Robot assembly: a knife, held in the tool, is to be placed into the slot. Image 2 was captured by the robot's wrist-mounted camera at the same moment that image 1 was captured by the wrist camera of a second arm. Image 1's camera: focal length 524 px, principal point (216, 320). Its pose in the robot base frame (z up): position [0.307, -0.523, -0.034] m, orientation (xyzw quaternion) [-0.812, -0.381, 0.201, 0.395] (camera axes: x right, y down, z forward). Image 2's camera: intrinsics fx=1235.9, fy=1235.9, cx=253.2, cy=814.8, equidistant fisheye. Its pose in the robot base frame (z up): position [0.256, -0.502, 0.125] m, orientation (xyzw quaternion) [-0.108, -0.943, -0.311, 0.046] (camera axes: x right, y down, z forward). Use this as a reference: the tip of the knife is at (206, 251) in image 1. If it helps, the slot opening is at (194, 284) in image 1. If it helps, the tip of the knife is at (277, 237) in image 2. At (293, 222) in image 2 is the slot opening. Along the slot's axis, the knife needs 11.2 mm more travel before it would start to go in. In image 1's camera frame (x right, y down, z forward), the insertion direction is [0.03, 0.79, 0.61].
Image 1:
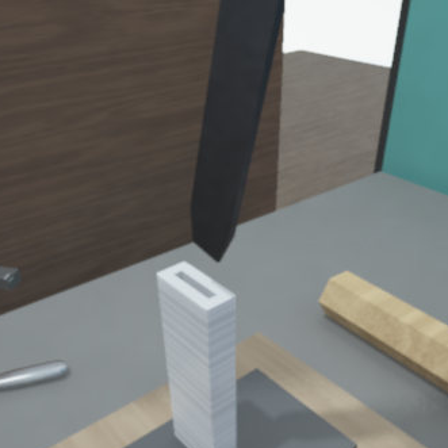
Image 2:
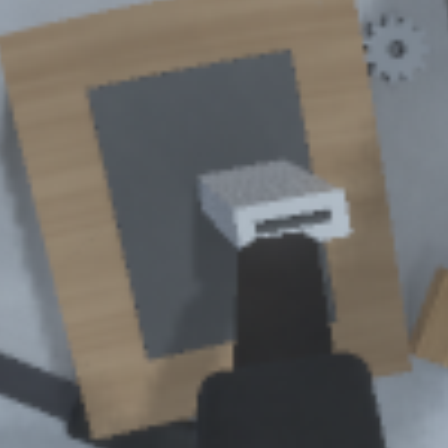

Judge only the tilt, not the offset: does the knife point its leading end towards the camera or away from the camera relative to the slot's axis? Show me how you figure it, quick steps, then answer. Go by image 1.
If it were straight, the knife would be seen about 60° from end-on
It's seen about 56° from end-on
Its rear end leans 60 - 56 = 4° towards the camera, so its leading end points away from the camera
Answer: away

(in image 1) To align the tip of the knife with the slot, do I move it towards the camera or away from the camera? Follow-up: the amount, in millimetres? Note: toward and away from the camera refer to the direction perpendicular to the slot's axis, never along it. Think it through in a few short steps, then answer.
Image 1: leading end at (206, 251), slot at (194, 284)
Image 2: leading end at (277, 237), slot at (293, 222)
Let g be the gap along the axis, d the offset away from image 1's camera, and s the offset to the right in image 1
s ≈ 3.1 mm
In image 1 it looks 7.2 mm out along the axis: 0.84 g + 0.55 d - 0.01 s = 7.2
In image 2 it looks -0.5 mm out along the axis: 0.23 g + 0.95 d + 0.2 s = -0.5
Solving: g = 11.1 mm, d = -3.9 mm
Answer: away, 3.9 mm

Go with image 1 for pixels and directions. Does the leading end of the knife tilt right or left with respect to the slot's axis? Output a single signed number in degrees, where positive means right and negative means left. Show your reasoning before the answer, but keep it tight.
Leading end at (206, 251)
30 mm back along its center line: (229, 121)
If it were straight, that would be at (200, 115)
The difference has a component of 28.8 px right
At about 5.25 px/mm, that's 28.8 / 5.25 = 5.5 mm
Its rear end leans asin(5.5 / 30) = 11° that way, so its leading end points left
Answer: -11

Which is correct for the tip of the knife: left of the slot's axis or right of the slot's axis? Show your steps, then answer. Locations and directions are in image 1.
Leading end at (206, 251), slot at (194, 284)
Gap along the axis ≈ 11.2 mm
Pushed straight in, it lands at (208, 292)
Its miss has a component of 12.9 px right
Scale that way ≈ 4.13 px/mm
Offset = 12.9 / 4.13 = 3.1 mm
Answer: right
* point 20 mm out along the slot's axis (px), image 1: (190, 208)
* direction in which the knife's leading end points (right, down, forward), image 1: [-0.16, 0.74, 0.66]
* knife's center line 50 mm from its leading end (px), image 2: (282, 334)
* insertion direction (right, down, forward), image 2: [-0.15, -0.58, 0.80]
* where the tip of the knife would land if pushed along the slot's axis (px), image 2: (267, 228)
